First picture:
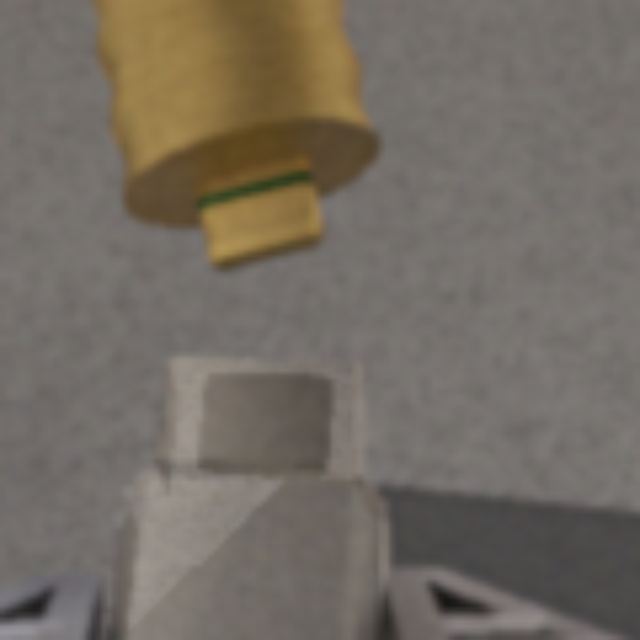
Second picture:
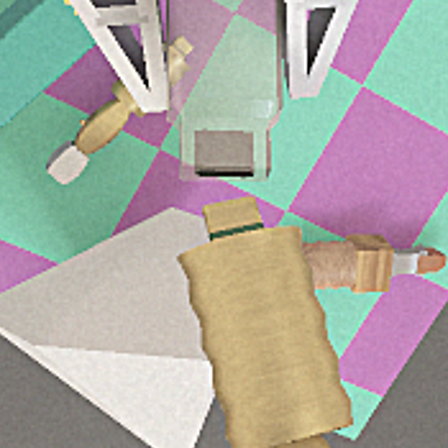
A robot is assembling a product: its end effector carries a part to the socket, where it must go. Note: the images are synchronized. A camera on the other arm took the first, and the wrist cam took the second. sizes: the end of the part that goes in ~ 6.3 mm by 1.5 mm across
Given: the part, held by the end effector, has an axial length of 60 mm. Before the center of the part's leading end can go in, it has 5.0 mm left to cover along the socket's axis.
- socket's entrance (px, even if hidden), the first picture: (269, 382)
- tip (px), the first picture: (268, 253)
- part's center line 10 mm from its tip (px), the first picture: (235, 99)
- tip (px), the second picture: (228, 201)
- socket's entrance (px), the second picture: (224, 173)
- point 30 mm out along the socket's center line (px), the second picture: (227, 431)
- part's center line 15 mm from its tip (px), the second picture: (264, 330)
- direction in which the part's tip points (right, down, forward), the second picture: [-0.28, -0.95, 0.15]
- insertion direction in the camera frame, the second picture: [-0.03, -0.98, 0.20]
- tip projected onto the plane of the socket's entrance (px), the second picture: (227, 159)
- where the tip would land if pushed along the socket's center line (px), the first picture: (261, 337)

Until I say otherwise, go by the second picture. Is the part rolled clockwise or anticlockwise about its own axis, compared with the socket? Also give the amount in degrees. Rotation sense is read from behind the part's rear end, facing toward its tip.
5° clockwise

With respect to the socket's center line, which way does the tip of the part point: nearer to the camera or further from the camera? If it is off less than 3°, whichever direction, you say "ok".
ok

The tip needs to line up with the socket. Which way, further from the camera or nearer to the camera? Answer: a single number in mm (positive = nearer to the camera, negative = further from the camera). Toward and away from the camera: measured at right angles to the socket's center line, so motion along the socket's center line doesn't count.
-5.2
